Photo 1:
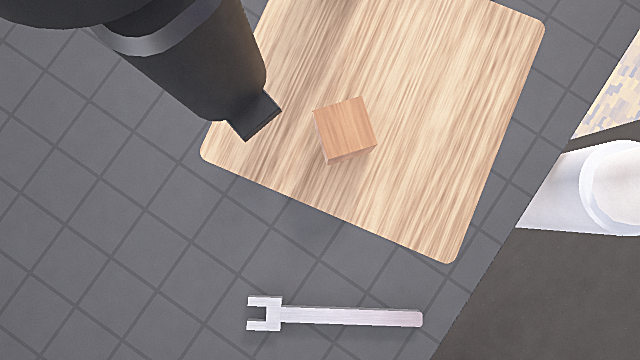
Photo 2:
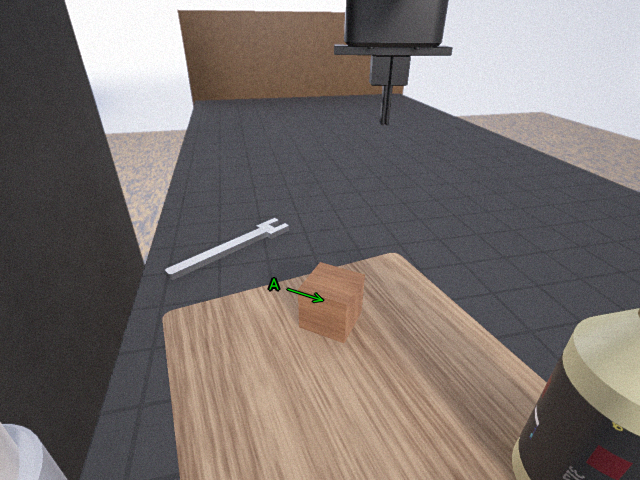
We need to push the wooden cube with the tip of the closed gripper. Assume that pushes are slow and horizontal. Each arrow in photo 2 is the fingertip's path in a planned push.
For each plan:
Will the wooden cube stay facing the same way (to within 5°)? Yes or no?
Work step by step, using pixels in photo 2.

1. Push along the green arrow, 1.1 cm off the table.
Center of mass: [331, 301]
Path: [287, 289] to [322, 300]
Looking along the push, its line passes 1.0 cm left of the center of mass.
Pushing on the left turns it clockwise.
Answer: No
